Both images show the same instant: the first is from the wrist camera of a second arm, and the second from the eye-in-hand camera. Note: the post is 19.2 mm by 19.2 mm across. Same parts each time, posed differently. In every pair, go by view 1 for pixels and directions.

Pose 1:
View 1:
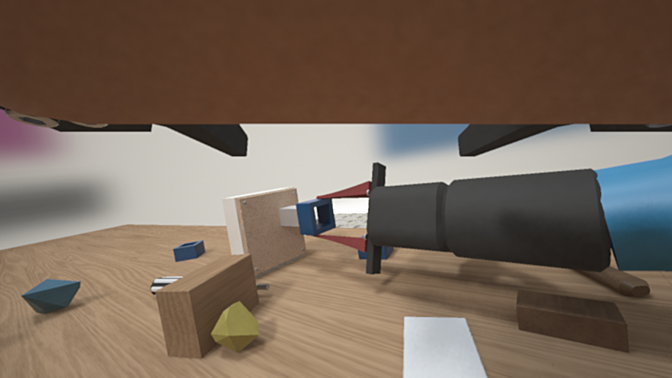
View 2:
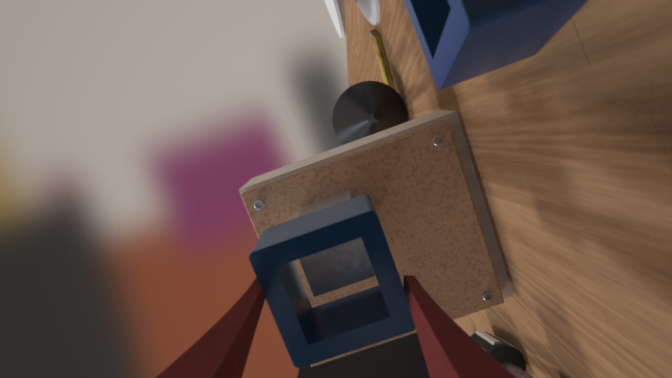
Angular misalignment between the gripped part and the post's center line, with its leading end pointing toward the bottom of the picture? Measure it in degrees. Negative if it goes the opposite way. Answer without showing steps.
0
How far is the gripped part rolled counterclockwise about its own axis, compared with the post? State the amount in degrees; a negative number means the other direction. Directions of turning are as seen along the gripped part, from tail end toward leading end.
0
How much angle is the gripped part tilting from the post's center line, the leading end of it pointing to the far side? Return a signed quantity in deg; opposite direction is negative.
0
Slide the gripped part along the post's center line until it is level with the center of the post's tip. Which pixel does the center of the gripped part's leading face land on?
(308, 215)
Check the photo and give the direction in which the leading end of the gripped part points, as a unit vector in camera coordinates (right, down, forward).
[-0.74, 0.06, 0.67]

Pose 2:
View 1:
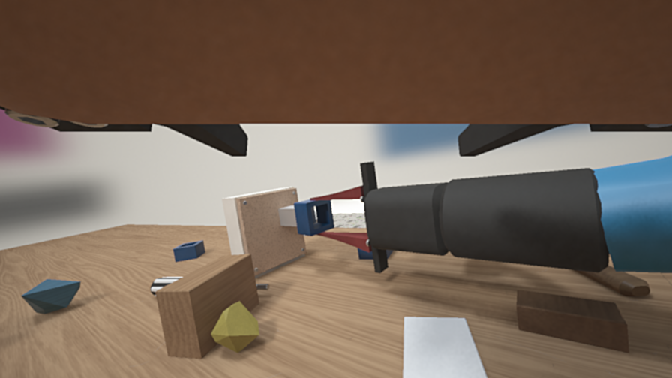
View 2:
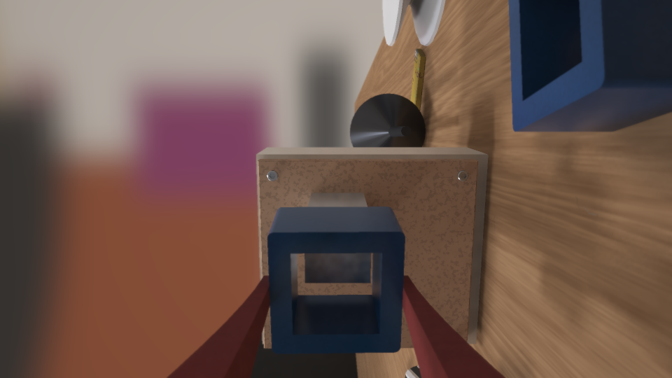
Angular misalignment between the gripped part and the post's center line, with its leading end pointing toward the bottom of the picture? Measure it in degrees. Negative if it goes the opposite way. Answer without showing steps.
-2
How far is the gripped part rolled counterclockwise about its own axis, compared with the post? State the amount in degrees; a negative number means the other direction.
0
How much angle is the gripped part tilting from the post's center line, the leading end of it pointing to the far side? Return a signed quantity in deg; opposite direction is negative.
+4
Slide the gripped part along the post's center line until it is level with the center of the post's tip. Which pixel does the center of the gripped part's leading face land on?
(307, 215)
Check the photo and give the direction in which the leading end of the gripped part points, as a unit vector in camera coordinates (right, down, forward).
[-0.70, 0.04, 0.71]

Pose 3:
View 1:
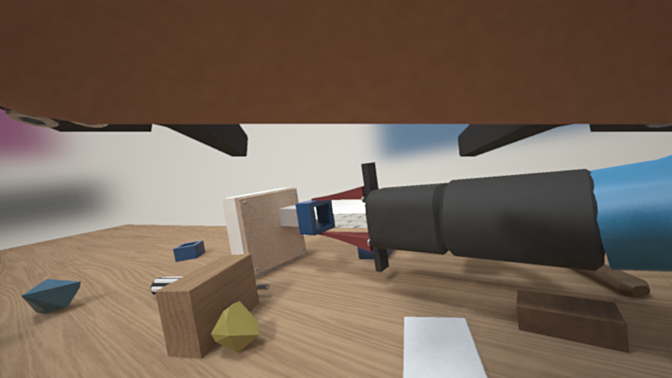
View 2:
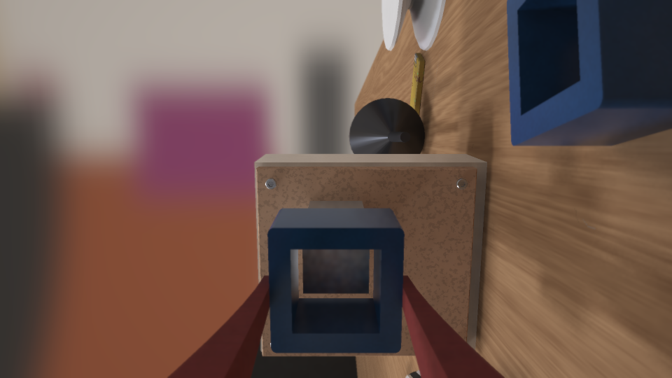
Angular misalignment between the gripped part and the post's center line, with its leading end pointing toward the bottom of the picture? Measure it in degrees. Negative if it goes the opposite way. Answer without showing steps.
0
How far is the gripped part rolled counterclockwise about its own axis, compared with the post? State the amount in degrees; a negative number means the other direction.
0
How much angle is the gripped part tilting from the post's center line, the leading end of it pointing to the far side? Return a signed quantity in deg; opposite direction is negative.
0
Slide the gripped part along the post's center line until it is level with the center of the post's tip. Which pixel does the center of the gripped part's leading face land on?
(308, 215)
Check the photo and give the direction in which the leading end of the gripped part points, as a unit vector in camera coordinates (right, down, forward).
[-0.74, 0.06, 0.67]

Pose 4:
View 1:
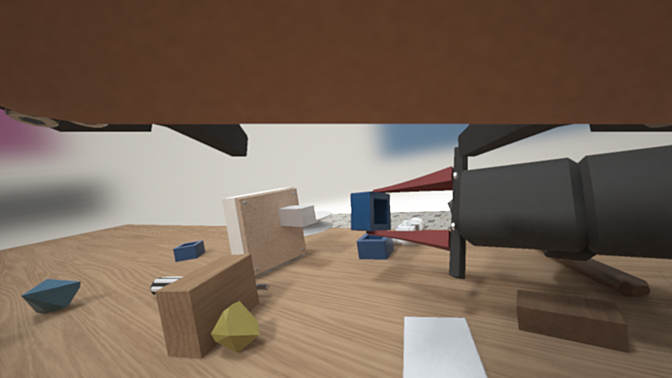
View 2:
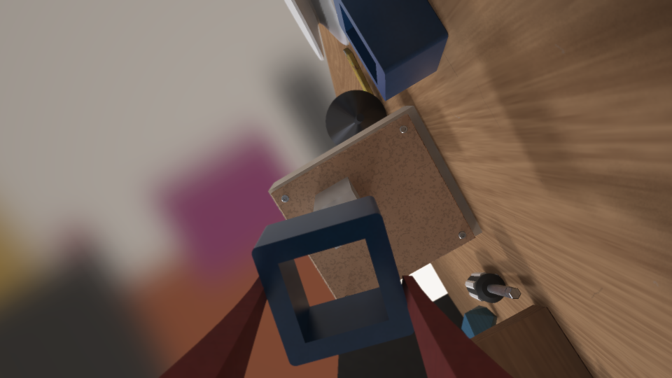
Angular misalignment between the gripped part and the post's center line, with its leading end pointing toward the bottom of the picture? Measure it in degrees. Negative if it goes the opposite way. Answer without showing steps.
+1
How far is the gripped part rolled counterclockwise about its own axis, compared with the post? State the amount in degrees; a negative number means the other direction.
-14
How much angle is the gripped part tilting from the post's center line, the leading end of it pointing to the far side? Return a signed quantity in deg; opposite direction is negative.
0
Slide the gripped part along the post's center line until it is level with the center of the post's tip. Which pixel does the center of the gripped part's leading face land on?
(312, 212)
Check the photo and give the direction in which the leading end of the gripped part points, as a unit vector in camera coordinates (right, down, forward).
[-0.74, 0.09, 0.67]

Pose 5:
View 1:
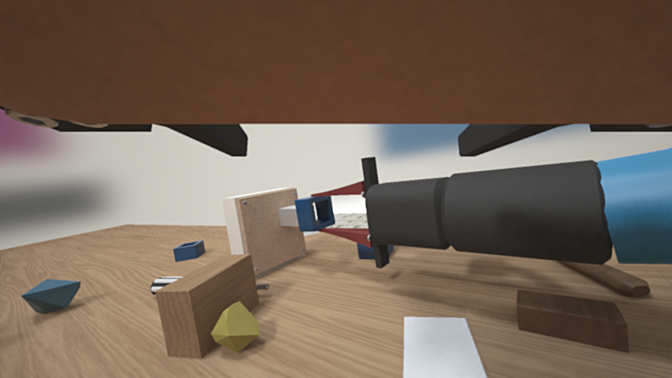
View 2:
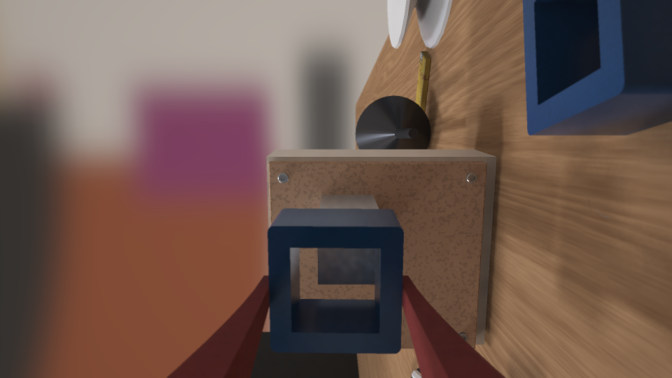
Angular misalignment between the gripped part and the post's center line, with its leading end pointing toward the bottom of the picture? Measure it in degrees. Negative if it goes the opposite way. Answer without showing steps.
+2
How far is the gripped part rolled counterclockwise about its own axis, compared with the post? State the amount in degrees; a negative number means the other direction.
0
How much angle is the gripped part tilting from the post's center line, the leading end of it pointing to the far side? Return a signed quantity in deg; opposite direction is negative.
-1
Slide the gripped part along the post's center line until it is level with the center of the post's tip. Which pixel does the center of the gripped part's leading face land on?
(306, 212)
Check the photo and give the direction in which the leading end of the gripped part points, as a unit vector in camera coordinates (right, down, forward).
[-0.75, 0.09, 0.65]

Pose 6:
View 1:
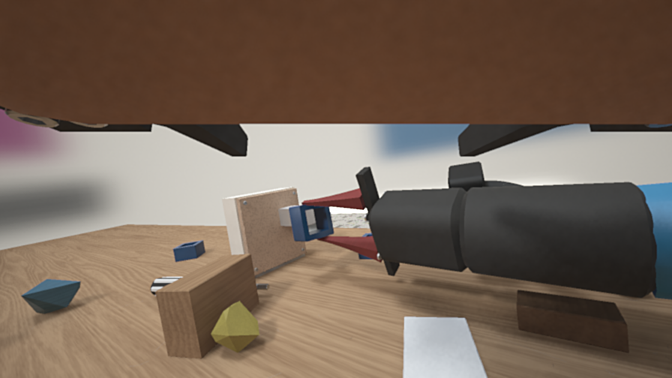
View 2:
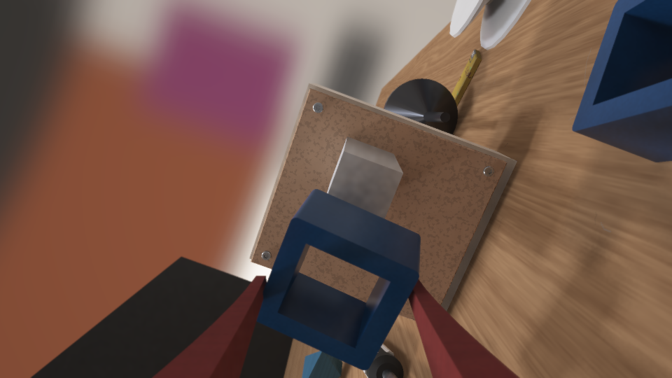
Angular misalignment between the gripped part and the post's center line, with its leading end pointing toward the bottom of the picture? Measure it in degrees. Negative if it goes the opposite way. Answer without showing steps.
+3
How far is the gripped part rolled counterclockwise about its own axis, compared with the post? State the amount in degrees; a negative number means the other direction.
-2
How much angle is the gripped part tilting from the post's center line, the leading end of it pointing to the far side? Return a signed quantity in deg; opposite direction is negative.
+10
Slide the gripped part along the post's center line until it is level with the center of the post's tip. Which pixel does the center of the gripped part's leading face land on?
(296, 220)
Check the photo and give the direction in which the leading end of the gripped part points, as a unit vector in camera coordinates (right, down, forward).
[-0.62, 0.13, 0.78]
